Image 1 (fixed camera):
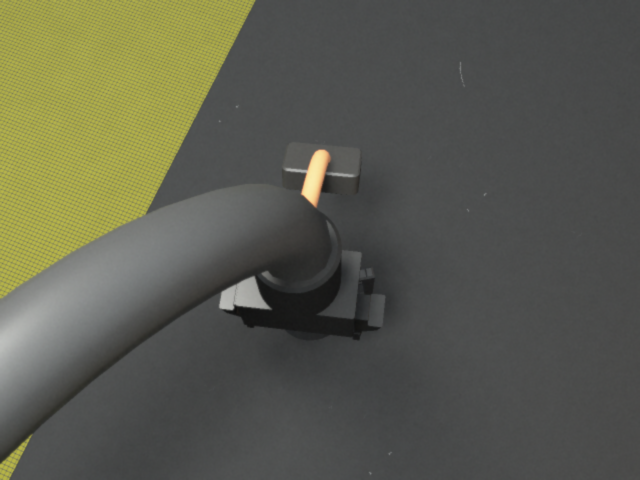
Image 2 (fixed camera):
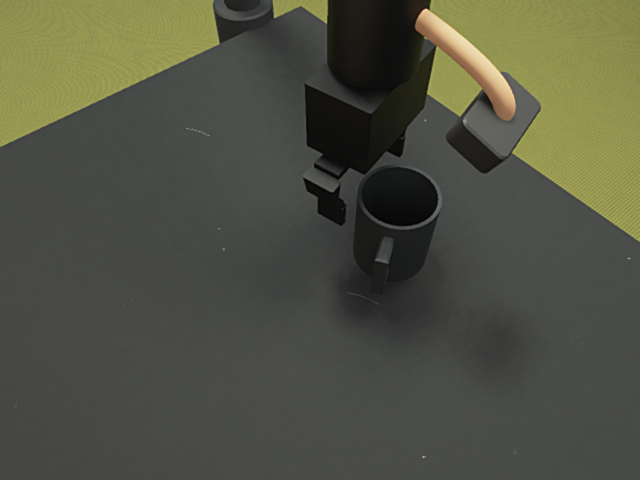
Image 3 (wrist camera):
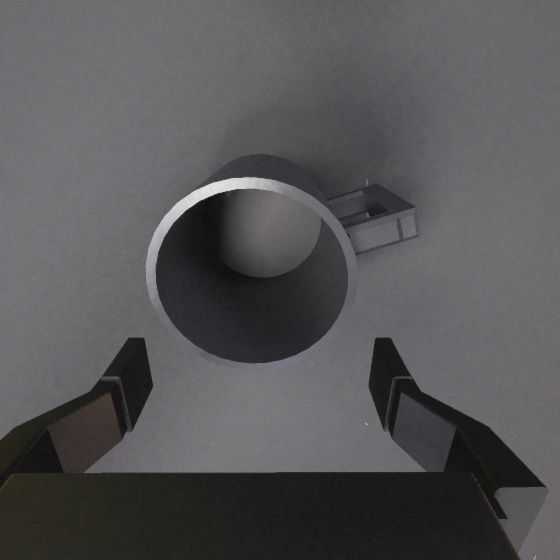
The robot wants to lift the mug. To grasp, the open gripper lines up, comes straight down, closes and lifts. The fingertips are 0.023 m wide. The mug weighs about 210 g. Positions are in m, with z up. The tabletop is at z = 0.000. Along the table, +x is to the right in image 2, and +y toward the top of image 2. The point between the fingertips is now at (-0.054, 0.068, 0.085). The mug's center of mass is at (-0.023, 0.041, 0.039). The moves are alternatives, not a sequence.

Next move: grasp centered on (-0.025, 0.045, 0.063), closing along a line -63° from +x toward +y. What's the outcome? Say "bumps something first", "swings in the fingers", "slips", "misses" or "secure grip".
secure grip

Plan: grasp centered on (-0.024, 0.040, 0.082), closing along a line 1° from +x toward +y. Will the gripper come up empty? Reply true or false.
false

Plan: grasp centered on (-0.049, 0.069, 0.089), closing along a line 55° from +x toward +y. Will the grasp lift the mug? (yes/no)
no

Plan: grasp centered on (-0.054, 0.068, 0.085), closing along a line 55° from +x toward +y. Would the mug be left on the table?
Yes

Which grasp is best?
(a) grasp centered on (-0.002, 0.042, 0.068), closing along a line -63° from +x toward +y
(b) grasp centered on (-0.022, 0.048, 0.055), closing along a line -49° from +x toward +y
(b)

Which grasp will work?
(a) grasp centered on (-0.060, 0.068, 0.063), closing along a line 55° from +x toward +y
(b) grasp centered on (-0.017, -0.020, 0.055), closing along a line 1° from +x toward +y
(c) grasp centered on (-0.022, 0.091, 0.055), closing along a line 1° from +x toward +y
(b)

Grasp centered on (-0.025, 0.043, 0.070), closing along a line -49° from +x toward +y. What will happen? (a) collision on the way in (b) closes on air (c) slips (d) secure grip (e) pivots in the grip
d

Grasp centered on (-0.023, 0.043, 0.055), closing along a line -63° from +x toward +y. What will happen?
It's held firmly, and lifts cleanly.

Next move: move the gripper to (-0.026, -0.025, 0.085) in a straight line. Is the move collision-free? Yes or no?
No

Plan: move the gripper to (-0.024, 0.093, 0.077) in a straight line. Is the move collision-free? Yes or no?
No

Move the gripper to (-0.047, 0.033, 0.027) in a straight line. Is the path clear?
No.
